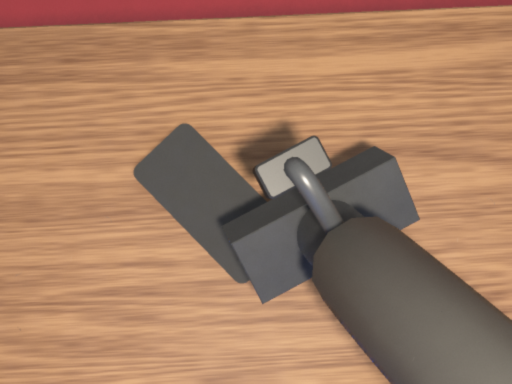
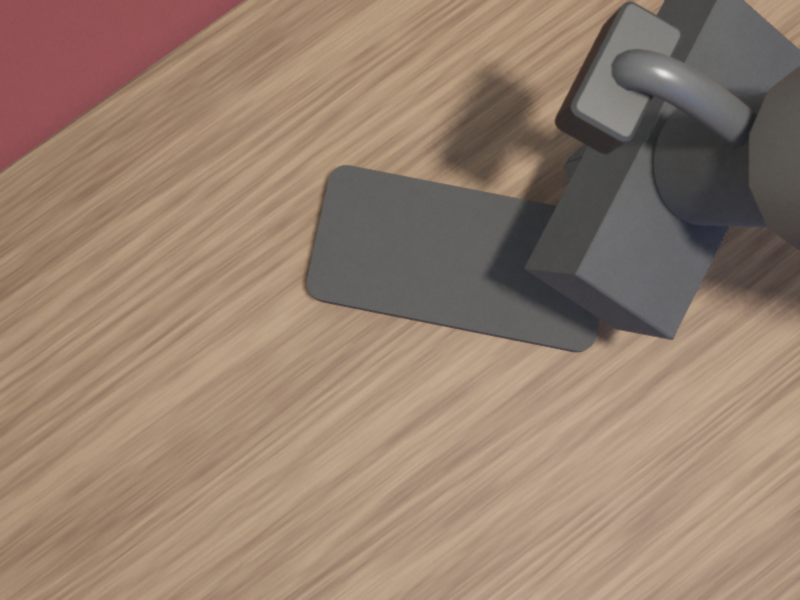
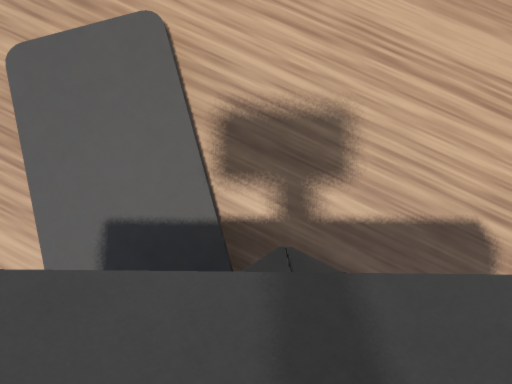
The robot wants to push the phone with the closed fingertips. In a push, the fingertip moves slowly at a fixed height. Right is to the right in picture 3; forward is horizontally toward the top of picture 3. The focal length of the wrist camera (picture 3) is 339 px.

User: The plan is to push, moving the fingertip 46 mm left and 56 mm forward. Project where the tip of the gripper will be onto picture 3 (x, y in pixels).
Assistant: (167, 117)

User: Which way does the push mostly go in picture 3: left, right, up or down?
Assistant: up

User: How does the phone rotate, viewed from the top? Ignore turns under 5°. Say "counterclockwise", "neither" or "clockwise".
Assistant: counterclockwise
